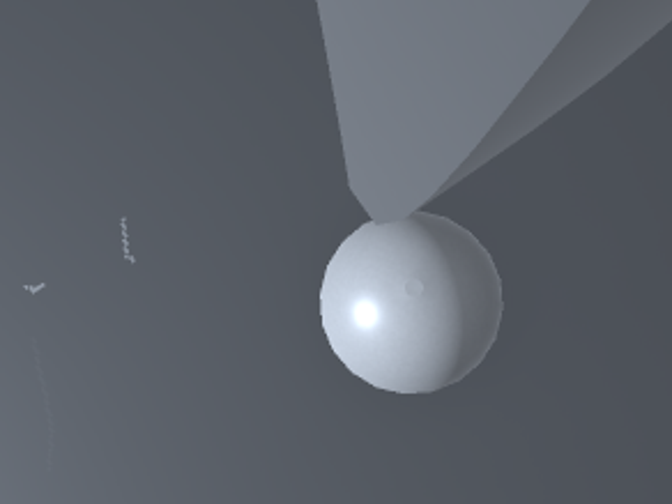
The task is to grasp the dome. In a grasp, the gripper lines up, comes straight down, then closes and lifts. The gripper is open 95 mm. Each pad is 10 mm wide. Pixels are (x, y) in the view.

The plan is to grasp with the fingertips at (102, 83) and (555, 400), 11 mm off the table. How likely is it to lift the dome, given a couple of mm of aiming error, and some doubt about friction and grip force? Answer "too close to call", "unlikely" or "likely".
too close to call
